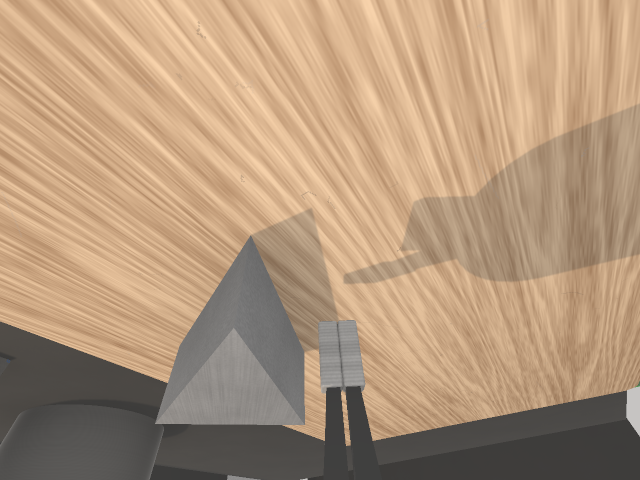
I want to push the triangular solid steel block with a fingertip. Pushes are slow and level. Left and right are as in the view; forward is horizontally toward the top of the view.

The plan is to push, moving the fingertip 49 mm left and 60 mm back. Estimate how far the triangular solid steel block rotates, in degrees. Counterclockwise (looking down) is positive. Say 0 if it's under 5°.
-33

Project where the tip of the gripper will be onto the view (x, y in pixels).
(243, 384)

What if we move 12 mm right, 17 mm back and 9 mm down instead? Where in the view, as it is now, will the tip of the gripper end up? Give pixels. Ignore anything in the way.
(358, 326)

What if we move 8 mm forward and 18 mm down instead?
(333, 280)

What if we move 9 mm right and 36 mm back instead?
(352, 361)

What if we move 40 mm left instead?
(240, 328)
